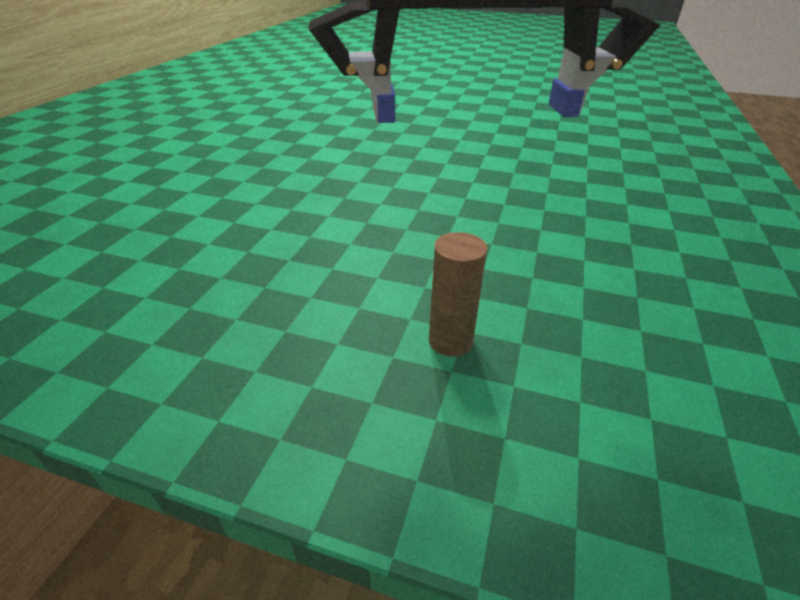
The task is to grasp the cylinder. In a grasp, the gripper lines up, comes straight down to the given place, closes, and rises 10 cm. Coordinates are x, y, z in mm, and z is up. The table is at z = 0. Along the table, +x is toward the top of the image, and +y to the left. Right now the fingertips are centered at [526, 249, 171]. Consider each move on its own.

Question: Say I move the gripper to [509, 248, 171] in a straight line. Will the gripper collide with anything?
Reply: No

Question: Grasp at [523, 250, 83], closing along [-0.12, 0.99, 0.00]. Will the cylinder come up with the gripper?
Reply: Yes.

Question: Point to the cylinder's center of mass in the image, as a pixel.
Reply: [455, 297]

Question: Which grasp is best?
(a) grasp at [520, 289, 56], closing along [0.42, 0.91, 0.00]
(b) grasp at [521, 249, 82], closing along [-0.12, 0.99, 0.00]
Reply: (b)

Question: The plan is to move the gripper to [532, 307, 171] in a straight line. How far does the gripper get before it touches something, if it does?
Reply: All the way

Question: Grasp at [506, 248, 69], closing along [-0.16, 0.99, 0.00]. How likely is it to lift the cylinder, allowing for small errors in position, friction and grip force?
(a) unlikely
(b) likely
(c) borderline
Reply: b

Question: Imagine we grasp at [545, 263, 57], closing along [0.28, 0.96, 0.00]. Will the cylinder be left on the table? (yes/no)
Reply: yes

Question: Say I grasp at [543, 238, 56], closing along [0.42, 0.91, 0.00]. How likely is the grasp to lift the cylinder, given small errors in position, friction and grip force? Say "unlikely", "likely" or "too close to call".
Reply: unlikely

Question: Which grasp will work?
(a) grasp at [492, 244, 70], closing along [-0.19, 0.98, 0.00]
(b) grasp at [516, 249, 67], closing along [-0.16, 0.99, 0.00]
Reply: (b)

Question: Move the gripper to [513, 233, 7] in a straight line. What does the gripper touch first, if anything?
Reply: The cylinder

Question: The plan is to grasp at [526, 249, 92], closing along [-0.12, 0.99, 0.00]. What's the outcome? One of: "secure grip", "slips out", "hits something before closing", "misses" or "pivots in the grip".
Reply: misses

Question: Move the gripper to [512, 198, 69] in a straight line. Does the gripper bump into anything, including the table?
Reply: Yes

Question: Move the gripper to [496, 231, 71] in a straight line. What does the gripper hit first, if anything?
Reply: Nothing

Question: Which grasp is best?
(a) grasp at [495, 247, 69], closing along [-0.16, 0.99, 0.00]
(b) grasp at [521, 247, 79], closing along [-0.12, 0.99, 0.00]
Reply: (b)
